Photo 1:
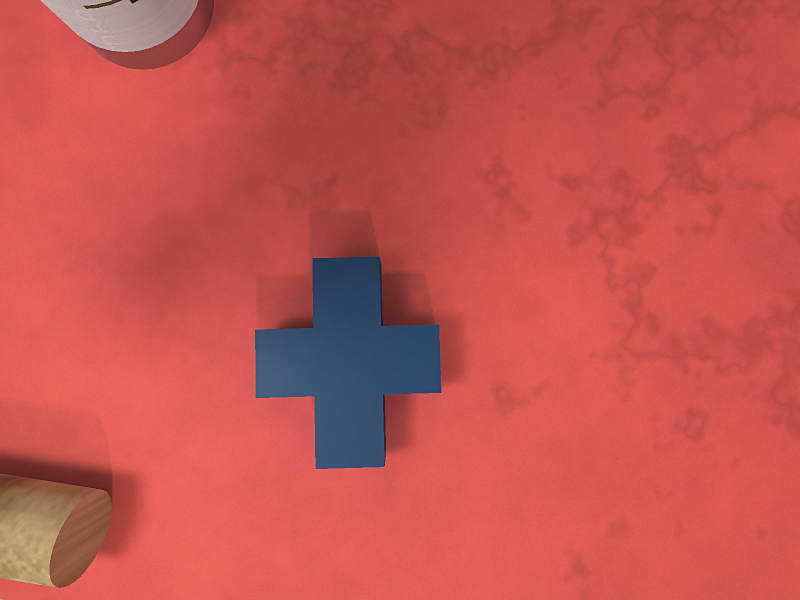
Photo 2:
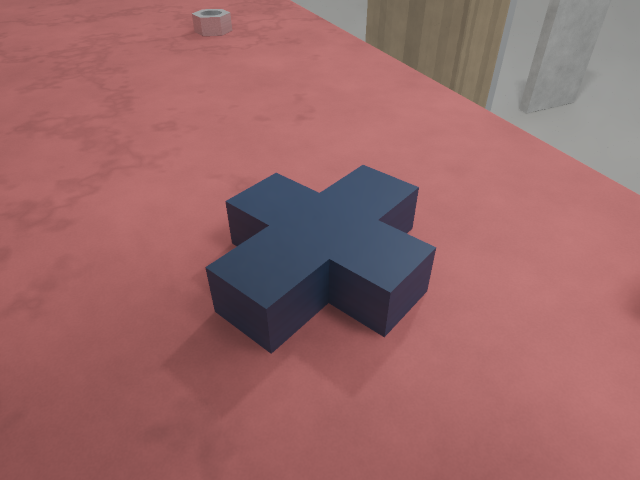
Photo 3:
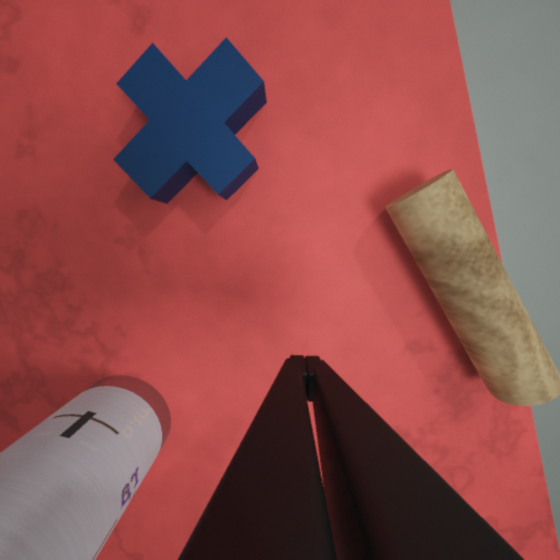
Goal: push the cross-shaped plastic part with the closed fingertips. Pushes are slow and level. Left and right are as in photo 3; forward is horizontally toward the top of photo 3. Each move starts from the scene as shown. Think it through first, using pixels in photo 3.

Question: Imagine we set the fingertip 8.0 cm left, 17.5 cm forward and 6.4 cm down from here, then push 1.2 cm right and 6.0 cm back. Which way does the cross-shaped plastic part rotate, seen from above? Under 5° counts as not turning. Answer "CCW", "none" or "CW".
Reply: Center of mass: (193, 129)
Path: (160, 26) to (186, 138)
Looking along the push, its line passes 0.6 cm right of the center of mass.
Pushing on the right turns it counterclockwise.
Answer: CCW

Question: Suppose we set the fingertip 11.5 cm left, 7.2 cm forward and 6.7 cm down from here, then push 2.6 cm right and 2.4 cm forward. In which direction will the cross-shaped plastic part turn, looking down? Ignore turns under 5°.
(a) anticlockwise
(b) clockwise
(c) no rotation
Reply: Center of mass: (193, 129)
Path: (119, 211) to (157, 171)
The line of the push goes through the center of mass.
That leaves almost no lever to turn it.
Answer: c
